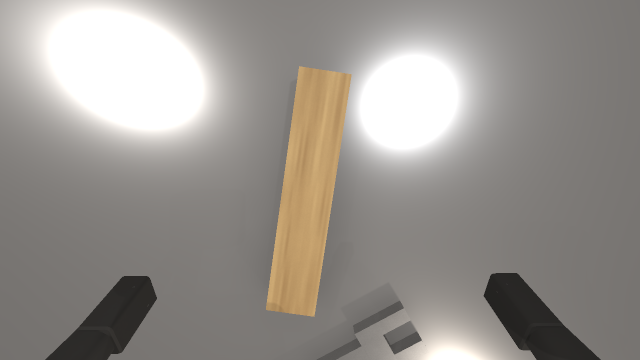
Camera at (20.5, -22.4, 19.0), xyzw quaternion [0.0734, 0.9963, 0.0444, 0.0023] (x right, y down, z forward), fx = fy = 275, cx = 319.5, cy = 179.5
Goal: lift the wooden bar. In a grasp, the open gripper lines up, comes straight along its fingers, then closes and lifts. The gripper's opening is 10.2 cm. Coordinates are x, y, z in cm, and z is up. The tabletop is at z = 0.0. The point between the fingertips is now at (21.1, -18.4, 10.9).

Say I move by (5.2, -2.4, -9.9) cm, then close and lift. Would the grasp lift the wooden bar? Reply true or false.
false
